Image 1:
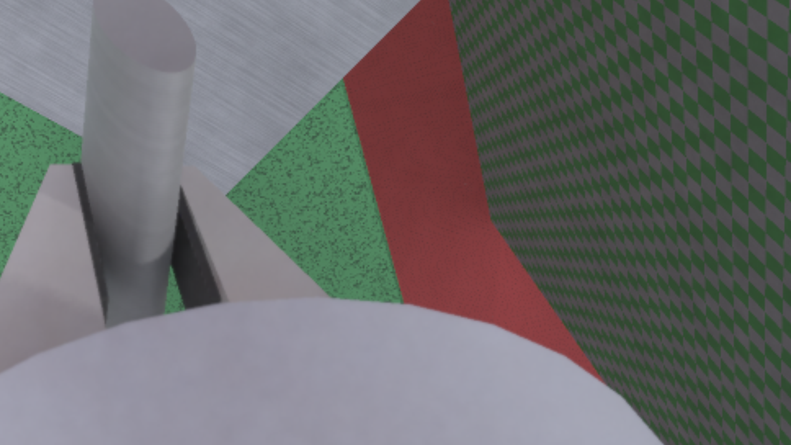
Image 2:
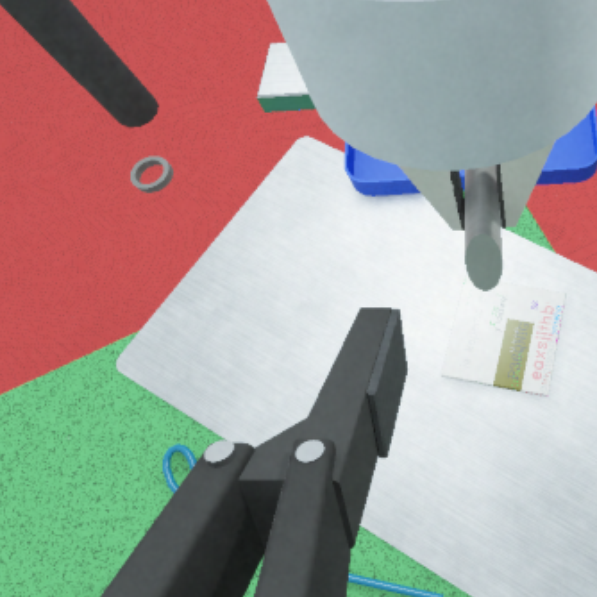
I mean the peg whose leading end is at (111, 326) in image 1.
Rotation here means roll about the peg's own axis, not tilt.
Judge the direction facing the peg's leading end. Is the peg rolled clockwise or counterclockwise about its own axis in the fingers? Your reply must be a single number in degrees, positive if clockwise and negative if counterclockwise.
+2
